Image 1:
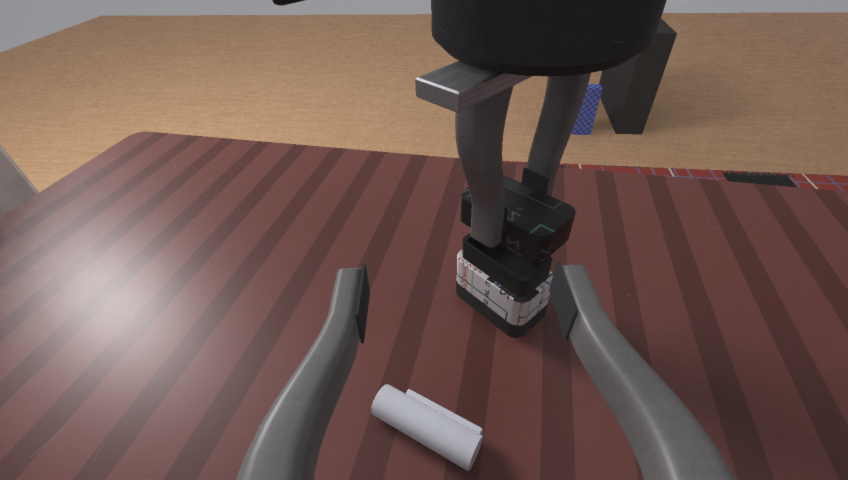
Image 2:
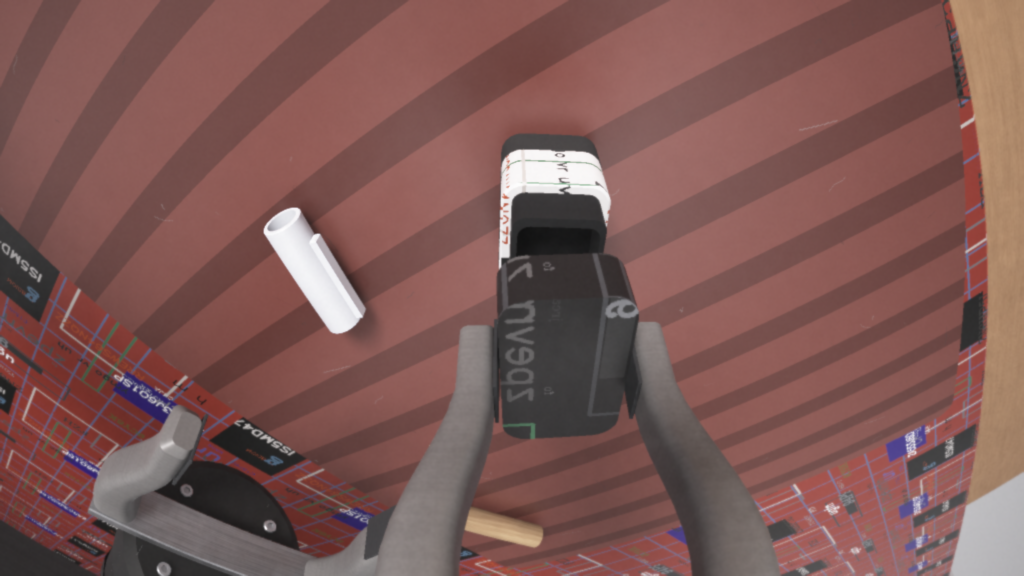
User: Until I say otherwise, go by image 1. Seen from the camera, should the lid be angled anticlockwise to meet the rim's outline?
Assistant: No
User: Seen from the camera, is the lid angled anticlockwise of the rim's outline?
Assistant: Yes
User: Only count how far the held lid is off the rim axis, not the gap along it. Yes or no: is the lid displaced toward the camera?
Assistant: Yes
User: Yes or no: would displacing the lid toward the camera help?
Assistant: No
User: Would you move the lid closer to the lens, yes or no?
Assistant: No
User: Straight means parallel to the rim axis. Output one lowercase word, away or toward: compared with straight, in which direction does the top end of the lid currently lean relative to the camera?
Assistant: away
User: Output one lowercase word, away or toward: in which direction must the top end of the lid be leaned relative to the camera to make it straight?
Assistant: toward
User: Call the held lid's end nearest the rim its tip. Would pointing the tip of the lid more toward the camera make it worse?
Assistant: Yes
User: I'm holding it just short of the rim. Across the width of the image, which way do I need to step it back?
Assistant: To the left.
